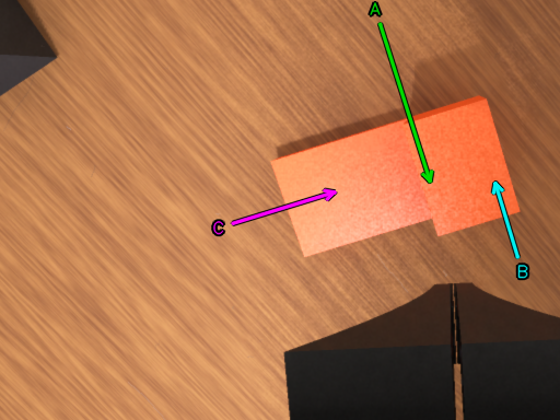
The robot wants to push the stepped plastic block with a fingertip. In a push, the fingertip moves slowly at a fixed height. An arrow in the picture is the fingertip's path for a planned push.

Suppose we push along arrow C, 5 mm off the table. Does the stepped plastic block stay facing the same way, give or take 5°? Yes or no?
Yes

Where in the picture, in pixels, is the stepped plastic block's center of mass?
[425, 169]

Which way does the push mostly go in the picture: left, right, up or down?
right

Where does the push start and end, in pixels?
From [233, 223] to [334, 192]
